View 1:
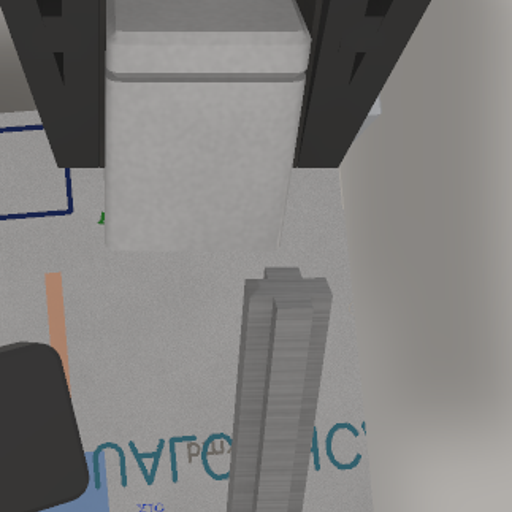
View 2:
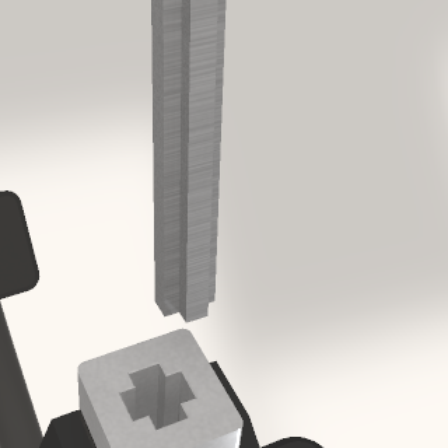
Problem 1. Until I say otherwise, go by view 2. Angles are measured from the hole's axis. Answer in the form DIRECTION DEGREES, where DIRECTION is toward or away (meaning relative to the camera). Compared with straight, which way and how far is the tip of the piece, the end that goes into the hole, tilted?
toward 6
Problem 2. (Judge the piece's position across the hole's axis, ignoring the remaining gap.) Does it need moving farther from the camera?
No.
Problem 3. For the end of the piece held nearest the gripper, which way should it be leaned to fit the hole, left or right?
right
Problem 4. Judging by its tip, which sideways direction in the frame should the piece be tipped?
Left
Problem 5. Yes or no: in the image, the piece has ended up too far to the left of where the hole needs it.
No
